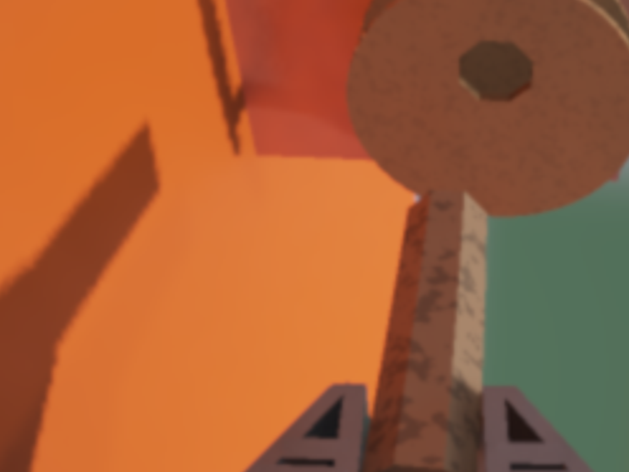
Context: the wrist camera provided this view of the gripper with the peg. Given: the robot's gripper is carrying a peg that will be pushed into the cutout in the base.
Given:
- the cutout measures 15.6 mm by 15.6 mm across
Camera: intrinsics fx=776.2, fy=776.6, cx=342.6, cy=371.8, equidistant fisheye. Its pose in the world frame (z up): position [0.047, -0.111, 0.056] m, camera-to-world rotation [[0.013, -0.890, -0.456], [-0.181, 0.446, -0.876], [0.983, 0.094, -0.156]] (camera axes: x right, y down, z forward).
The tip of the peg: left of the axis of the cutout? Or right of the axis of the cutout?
left

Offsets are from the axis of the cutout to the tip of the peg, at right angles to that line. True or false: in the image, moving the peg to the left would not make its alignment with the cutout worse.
False

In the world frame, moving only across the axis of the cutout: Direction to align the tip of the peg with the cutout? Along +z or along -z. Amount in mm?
+z, 7.5 mm

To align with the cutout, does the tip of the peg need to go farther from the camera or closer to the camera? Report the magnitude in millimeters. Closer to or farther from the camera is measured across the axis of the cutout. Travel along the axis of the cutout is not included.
closer, 8.5 mm

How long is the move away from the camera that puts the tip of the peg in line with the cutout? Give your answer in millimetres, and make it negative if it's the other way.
-8.5

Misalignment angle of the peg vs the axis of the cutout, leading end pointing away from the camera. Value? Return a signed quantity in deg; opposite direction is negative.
12

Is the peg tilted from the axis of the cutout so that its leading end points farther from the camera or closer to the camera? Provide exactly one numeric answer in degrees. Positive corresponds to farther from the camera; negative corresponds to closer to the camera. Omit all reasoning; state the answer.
12

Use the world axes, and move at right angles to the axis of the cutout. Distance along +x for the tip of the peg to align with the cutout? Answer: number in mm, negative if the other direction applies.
7.3

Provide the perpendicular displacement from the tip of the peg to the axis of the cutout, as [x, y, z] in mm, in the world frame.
[7.3, 4.1, 7.5]

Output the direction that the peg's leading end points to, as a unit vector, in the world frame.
[0.30, -0.95, -0.02]
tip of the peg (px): (446, 224)
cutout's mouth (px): (495, 71)
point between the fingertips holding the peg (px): (423, 410)
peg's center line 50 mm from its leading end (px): (425, 426)
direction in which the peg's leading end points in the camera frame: [0.16, -0.69, 0.70]
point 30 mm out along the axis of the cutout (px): (491, 161)
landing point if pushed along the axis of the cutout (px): (459, 100)
